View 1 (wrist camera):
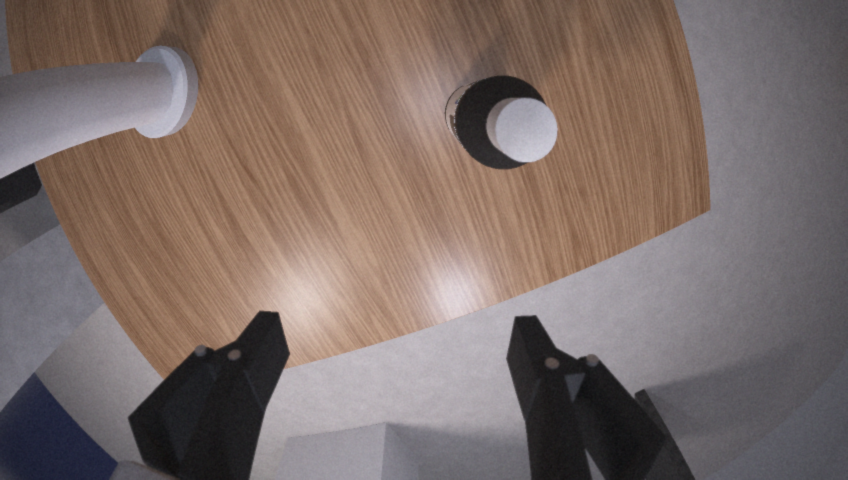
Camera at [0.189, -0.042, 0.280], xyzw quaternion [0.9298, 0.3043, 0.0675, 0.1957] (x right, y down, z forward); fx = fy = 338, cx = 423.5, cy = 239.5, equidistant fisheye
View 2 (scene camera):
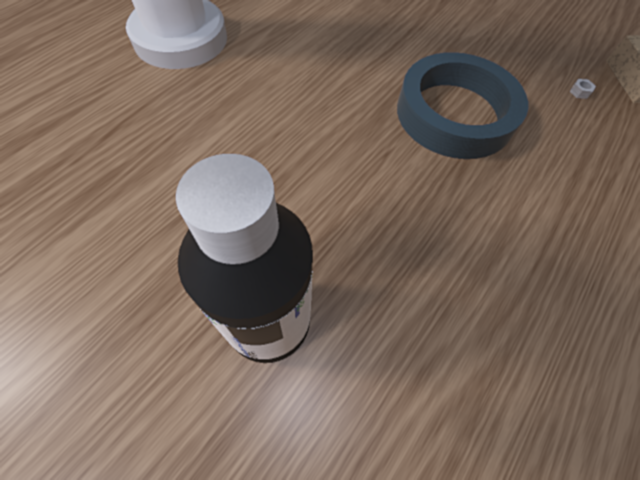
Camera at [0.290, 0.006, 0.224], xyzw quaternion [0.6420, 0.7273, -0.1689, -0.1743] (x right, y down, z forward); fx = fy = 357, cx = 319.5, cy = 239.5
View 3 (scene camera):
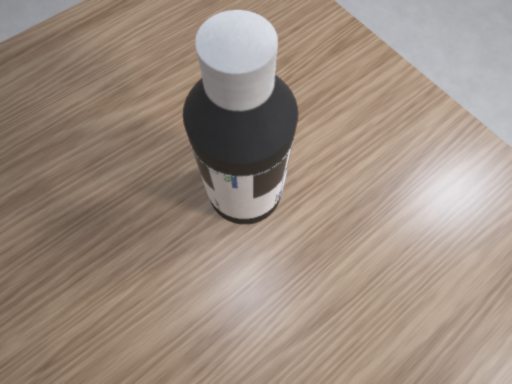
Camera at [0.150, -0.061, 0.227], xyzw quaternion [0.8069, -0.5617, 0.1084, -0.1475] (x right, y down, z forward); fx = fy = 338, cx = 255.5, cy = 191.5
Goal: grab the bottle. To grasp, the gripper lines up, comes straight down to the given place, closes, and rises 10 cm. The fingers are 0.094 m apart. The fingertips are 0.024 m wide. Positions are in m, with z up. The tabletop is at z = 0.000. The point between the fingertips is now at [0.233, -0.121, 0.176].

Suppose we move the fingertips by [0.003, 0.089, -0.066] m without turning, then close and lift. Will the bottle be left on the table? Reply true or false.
false
